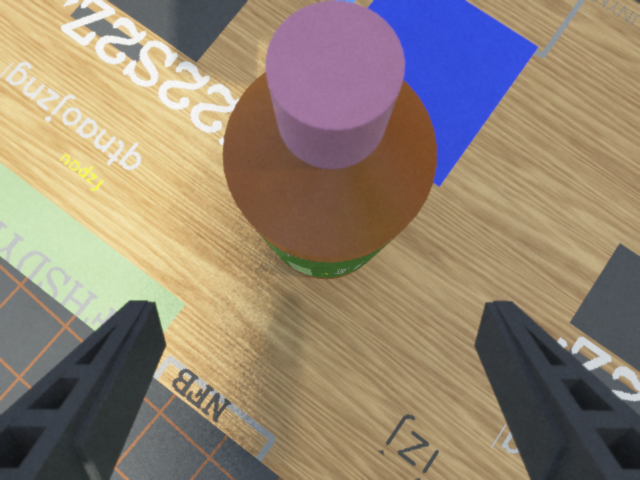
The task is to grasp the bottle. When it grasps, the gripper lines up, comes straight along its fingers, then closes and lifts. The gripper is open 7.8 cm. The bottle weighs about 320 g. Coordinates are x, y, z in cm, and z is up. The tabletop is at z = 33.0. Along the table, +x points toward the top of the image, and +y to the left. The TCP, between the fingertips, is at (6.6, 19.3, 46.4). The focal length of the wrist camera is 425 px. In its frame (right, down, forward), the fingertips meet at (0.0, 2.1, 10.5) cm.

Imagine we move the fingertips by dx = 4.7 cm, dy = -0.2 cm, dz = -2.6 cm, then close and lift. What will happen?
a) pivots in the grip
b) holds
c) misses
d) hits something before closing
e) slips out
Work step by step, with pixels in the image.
Open fingertips: (205, 172) and (447, 172)
Their height above the table: 10.8 cm
Way in: clear.
The fingers overlap it by 2.6 cm from their tips.
Width at the pads: 6.6 cm
Once gripped, the pads press on it head-on.
Weight: about 320 g
Center of mass: (327, 190)
The pads can hold that.
Answer: b
